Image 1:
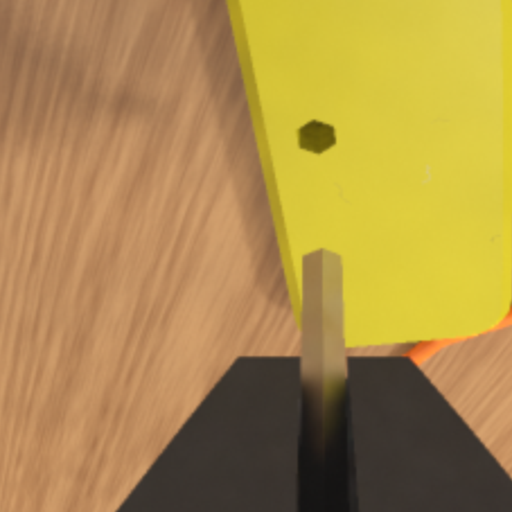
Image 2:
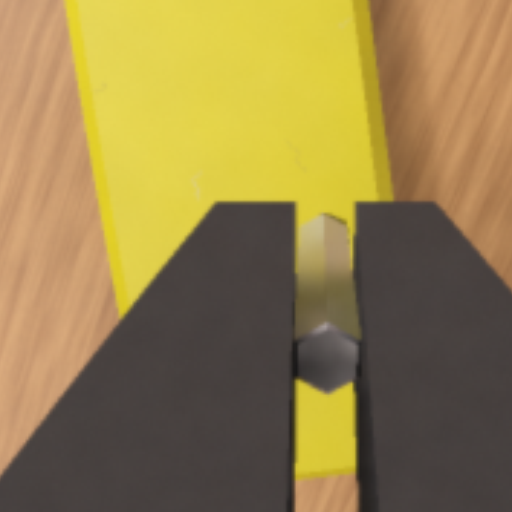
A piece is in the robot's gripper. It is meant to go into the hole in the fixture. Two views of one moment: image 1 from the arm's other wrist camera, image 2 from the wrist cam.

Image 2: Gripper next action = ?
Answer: Tilt the piece's back end 3° down in the image, pivoting on its tip. Turn it 8° counterclockwise, as seen from its back end. Shift the piece 1 mm right and 5 mm down in the image. Then guide it straight in.
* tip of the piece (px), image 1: (321, 261)
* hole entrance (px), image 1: (316, 137)
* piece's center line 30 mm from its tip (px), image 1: (324, 488)
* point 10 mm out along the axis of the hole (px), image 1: (316, 185)
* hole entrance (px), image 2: (327, 235)
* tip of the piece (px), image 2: (323, 239)
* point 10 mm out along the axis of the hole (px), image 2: (328, 260)
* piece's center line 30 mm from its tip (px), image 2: (326, 331)
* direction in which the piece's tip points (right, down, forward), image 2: [0.00, -0.16, 0.99]
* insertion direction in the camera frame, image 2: [0.00, -0.21, 0.98]
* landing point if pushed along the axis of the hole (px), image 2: (321, 195)
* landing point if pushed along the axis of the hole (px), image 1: (321, 166)
